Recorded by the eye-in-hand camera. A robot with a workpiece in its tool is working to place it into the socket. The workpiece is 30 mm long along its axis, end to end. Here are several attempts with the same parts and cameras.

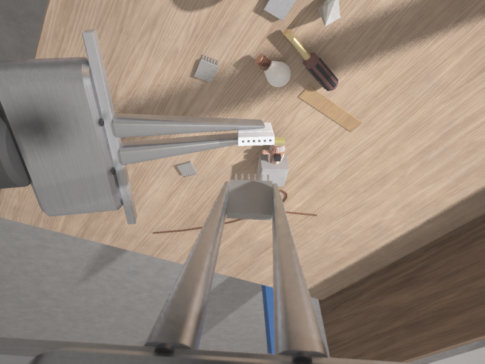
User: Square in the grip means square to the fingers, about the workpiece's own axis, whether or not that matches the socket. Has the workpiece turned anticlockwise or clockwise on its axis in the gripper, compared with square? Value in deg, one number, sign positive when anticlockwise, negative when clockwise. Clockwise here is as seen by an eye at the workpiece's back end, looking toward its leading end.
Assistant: 0
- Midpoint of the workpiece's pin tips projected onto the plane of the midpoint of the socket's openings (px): (247, 142)

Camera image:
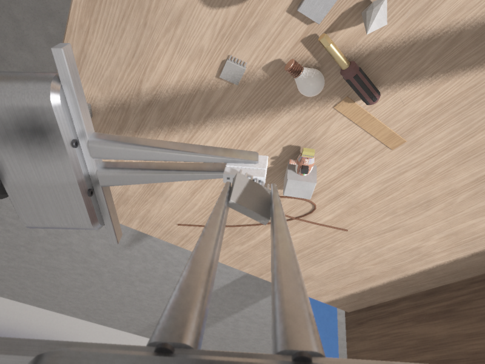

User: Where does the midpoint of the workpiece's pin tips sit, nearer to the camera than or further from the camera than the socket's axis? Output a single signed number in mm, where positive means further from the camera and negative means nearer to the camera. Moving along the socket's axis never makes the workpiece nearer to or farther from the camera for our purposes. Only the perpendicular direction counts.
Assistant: -3.3

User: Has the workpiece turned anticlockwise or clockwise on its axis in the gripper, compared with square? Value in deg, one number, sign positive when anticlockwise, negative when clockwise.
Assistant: -29
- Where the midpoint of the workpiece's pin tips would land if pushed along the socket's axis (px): (254, 177)

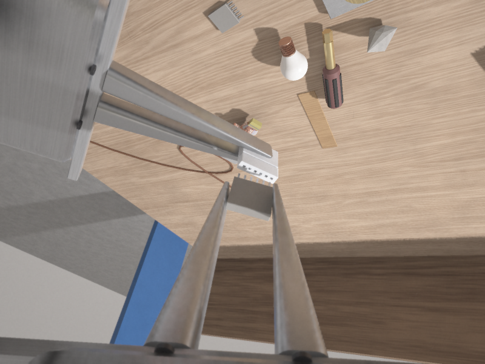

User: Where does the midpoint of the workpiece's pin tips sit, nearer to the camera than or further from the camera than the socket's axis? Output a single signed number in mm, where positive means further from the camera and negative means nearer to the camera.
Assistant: +1.4

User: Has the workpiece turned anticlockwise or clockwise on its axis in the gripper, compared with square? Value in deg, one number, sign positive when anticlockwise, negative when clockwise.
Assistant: -14
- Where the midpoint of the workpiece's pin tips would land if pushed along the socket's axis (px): (254, 174)

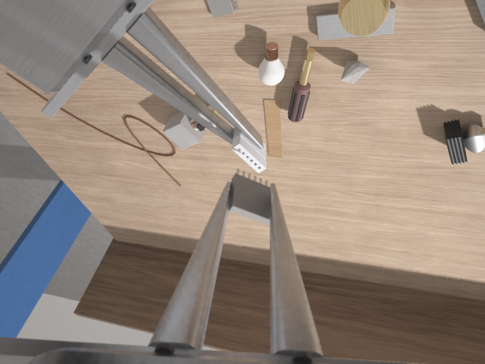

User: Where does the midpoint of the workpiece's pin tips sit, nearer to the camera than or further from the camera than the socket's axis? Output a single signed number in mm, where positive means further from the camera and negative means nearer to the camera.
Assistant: +1.0

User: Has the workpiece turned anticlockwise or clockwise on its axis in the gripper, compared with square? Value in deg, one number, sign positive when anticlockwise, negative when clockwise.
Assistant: -27
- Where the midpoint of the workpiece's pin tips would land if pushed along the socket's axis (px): (252, 160)

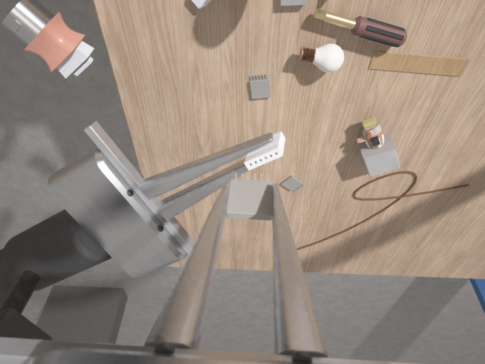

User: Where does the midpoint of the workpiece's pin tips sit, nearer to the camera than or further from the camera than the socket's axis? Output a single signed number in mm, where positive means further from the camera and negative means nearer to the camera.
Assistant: -0.4

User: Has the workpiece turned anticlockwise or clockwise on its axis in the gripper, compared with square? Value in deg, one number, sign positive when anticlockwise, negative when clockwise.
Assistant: -1
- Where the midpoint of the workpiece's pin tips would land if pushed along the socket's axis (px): (257, 157)

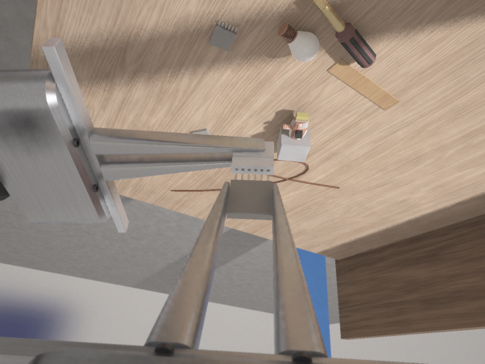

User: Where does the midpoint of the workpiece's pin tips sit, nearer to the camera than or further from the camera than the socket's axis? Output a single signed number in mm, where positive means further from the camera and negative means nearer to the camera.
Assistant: 0.0

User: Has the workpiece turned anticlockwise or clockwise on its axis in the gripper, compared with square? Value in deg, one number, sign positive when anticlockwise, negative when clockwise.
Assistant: 0
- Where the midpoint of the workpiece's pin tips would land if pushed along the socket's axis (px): (252, 170)

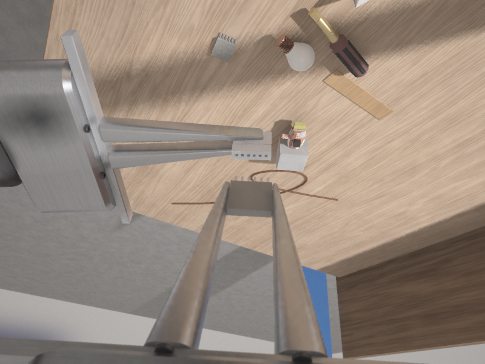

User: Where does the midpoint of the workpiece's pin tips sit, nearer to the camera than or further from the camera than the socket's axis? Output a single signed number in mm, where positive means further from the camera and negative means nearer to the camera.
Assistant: +1.0

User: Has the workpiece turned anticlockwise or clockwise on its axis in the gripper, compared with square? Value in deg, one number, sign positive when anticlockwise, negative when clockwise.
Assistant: -1
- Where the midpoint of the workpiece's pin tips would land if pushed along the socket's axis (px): (253, 157)

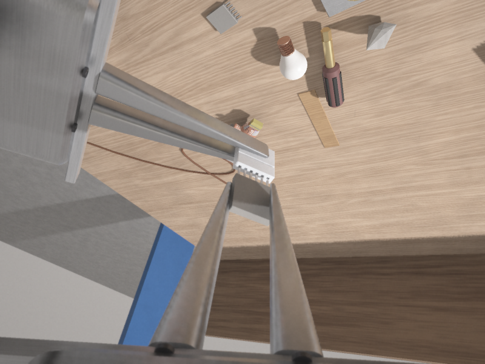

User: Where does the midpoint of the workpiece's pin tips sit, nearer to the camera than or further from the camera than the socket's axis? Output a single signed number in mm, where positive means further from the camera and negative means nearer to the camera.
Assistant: -0.1

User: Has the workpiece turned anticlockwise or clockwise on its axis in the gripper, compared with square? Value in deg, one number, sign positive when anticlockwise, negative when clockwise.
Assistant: -28
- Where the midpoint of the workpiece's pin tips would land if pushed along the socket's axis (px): (253, 172)
